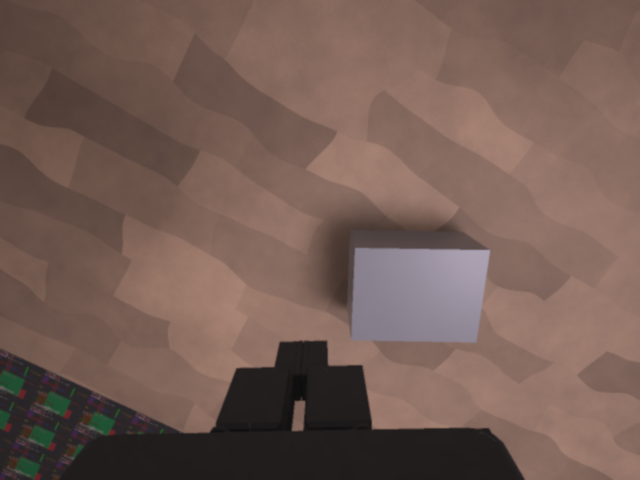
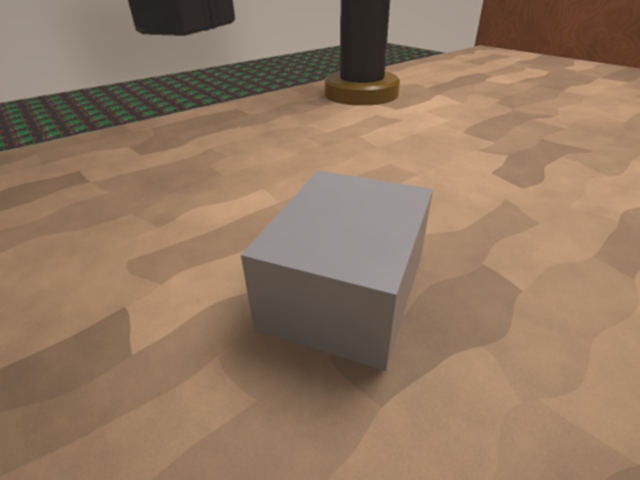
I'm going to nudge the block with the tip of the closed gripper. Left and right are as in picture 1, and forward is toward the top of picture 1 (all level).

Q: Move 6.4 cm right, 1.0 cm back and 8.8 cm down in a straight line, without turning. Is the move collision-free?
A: No.
